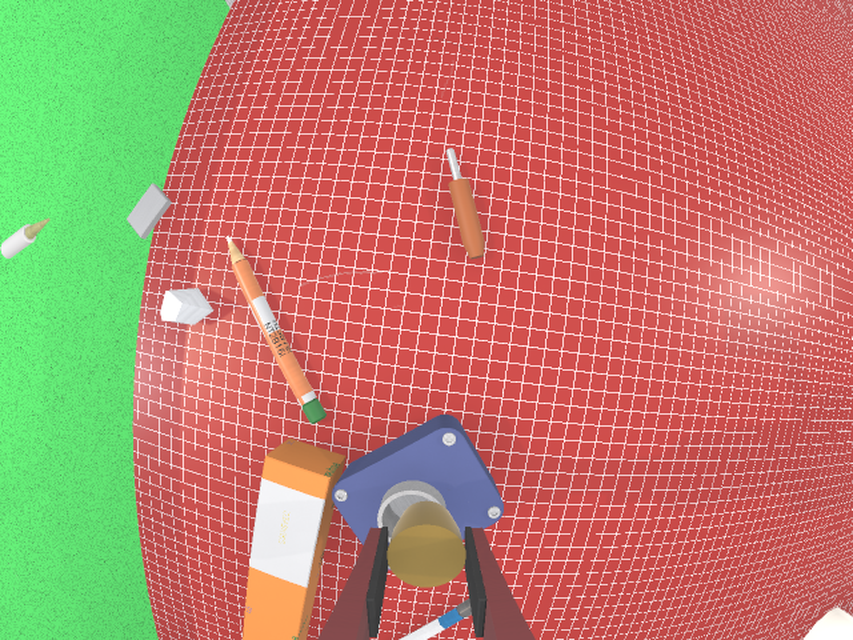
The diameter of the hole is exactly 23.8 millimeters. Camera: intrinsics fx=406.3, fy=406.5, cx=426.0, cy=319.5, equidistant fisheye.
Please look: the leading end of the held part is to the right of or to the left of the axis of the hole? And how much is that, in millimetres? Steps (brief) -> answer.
Leading end at [426, 523], hole at [412, 521]
Gap along the axis ≈ 10.4 mm
Pushed straight in, it lands at [426, 511]
Its miss has a component of 14.1 px right
Scale that way ≈ 2.56 px/mm
Offset = 14.1 / 2.56 = 5.5 mm
So: 5.5 mm right
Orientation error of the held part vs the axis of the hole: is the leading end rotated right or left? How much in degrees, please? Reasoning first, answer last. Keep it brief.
Leading end at [426, 523]
20 mm back along its center line: [426, 551]
If it were straight, that would be at [425, 550]
The difference has a component of 1.3 px right
At about 3.13 px/mm, that's 1.3 / 3.13 = 0.4 mm
Its rear end leans asin(0.4 / 20) = 1° that way, so its leading end points left
So: 1° left
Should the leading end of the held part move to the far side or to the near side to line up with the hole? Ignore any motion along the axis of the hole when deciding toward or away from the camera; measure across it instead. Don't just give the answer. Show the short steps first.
Leading end at [426, 523], hole at [412, 521]
Gap along the axis ≈ 10.4 mm
Pushed straight in, it lands at [426, 511]
Its miss has a component of 10.7 px to the near side
Scale that way ≈ 2.22 px/mm
Offset = 10.7 / 2.22 = 4.8 mm
So: Far side
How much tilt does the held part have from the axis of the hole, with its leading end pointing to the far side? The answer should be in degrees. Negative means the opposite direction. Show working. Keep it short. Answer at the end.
If it were straight, the held part would be seen about 27° from end-on
It's seen about 29° from end-on
Its rear end leans 29 - 27 = 2° to the far side, so its leading end points to the near side
So: -2
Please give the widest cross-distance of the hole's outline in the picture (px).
60
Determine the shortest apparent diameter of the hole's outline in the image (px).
51
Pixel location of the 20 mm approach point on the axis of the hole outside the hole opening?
[409, 545]
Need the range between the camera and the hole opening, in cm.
16.6 cm
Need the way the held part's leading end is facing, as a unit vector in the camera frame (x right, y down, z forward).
[0.00, 0.00, 1.00]
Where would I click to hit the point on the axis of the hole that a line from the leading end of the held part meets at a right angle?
[410, 533]
